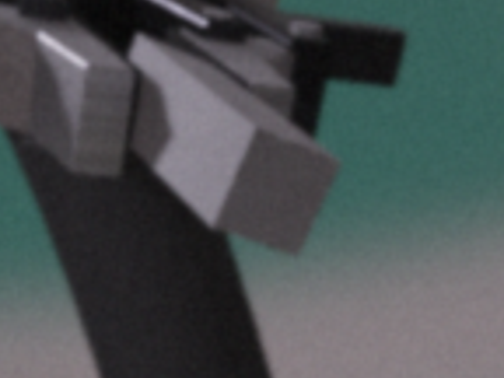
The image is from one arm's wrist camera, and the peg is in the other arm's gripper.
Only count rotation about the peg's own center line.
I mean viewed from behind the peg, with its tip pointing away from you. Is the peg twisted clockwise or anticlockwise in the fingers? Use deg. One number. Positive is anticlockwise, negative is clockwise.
14
